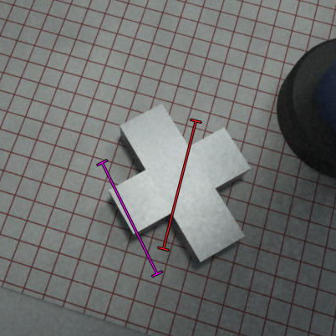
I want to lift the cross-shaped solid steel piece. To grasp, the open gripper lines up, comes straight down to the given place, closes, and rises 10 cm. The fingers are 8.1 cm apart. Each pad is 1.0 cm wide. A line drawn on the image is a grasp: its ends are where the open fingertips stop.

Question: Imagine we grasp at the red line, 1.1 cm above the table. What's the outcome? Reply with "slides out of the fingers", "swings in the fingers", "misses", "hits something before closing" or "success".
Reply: success
